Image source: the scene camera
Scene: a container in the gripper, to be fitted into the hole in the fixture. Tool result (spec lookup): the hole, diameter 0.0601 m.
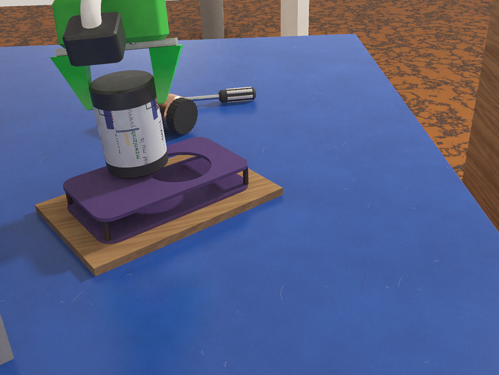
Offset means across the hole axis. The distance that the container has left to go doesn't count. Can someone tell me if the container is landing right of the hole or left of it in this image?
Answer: It's landing left of it.
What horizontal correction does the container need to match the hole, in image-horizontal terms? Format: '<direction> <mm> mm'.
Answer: right 36 mm
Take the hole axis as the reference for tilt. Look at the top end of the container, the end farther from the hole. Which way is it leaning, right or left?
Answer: Left
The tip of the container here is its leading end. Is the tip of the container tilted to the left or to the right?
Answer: The tip is tilted to the right.
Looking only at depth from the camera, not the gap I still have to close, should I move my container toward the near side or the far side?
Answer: Toward the near side.
